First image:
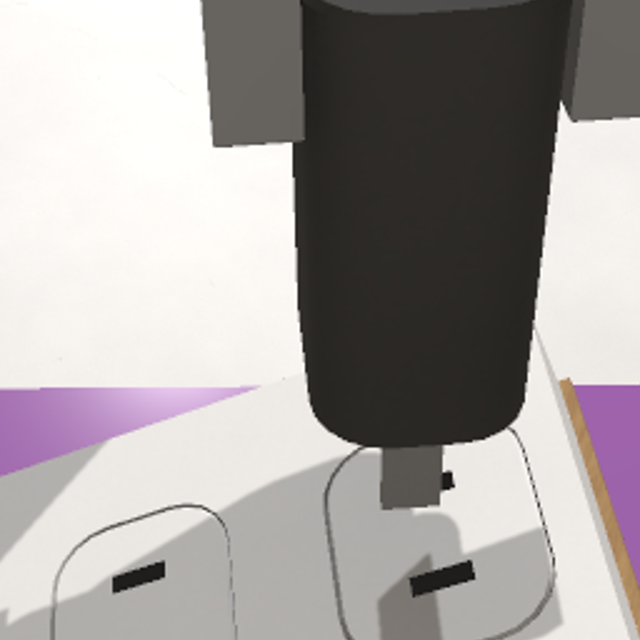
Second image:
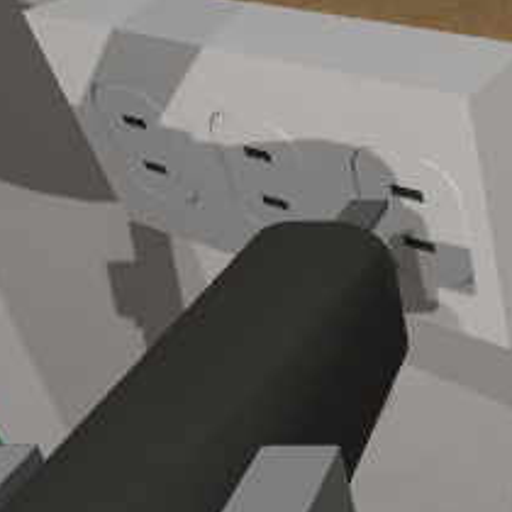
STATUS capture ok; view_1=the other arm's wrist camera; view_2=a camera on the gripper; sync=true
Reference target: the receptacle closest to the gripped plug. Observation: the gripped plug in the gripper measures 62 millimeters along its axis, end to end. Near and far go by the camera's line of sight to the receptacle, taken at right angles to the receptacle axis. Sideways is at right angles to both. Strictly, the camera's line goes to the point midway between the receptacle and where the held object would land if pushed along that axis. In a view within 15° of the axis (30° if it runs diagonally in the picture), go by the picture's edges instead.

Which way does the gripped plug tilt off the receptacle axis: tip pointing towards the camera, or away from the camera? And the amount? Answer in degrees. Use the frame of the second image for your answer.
Away, 19°
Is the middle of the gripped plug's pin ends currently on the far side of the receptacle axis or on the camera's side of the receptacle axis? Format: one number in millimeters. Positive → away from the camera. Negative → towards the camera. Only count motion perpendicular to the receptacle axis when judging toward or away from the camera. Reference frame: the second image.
-3
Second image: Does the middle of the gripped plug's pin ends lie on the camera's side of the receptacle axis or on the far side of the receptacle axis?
Camera's side
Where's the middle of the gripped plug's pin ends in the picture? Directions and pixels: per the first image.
[401, 463]
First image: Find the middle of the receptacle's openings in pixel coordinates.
[432, 532]
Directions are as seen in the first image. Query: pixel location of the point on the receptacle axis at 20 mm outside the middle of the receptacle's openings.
[374, 435]
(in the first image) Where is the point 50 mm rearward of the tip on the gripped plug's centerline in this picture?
[416, 65]
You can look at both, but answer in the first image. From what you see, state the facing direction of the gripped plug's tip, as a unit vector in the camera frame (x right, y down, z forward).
[0.06, 0.75, 0.66]
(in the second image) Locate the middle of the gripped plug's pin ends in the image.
[376, 232]
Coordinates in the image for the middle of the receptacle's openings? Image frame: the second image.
[413, 219]
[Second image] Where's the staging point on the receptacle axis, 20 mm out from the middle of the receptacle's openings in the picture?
[334, 296]
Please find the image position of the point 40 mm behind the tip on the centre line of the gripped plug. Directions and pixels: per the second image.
[243, 438]
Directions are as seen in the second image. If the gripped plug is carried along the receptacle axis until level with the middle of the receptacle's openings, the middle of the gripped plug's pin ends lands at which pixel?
[408, 202]
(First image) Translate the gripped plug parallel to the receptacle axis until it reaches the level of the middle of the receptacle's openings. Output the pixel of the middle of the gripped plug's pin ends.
[425, 503]
